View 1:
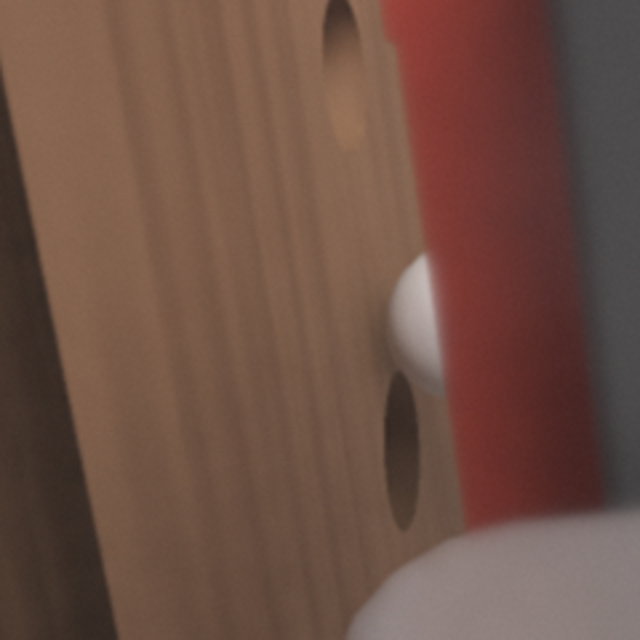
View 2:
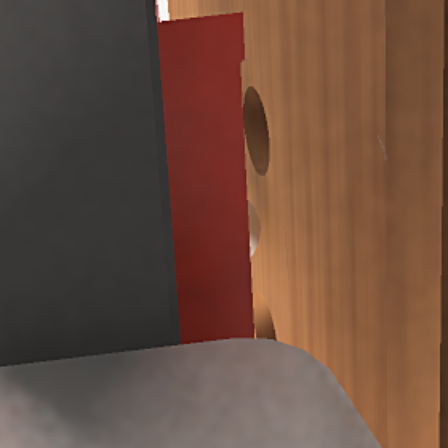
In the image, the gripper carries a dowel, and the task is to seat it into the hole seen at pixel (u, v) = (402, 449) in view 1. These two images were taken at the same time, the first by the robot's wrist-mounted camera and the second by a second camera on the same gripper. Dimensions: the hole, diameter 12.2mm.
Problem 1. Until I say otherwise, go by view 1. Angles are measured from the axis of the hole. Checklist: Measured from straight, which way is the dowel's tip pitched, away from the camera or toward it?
The tip is pitched 2° toward the camera.
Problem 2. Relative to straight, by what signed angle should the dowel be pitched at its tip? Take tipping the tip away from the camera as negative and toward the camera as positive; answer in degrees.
-2°
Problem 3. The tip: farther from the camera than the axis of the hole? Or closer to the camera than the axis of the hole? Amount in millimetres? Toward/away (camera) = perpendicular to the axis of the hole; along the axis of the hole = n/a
8.4 mm closer
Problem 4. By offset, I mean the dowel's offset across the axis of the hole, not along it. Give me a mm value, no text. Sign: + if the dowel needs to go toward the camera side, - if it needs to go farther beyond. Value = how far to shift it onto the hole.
-8.4
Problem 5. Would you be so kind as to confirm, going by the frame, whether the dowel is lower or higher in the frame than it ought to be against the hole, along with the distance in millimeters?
Higher, 9.1 mm
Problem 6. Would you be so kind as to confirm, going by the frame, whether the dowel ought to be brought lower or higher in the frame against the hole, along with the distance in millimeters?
Lower, 9.1 mm
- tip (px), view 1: (388, 327)
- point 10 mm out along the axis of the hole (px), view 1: (530, 436)
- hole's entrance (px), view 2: (255, 131)
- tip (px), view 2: (258, 224)
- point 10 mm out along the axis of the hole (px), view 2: (182, 139)
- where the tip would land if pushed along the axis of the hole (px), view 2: (267, 223)
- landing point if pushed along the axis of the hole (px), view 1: (371, 328)
